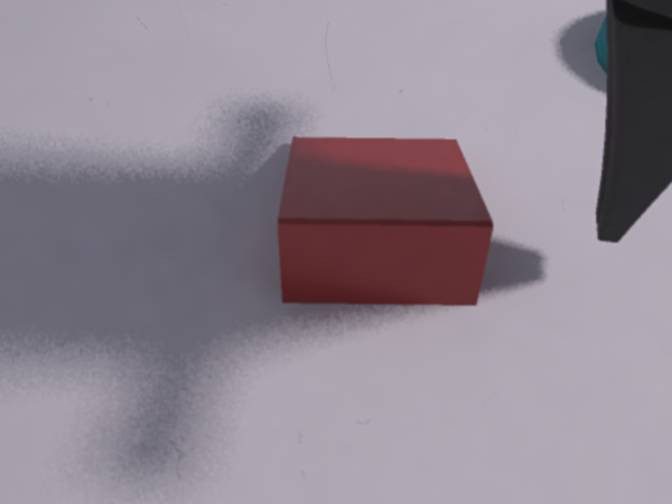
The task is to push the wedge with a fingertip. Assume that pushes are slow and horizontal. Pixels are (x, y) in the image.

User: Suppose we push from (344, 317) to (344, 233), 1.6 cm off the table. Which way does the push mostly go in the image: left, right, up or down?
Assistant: up

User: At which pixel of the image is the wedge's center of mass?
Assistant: (378, 214)

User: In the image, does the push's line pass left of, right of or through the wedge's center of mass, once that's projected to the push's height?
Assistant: Left of it

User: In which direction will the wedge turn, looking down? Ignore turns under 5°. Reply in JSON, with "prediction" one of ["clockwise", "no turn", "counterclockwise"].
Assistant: {"prediction": "clockwise"}
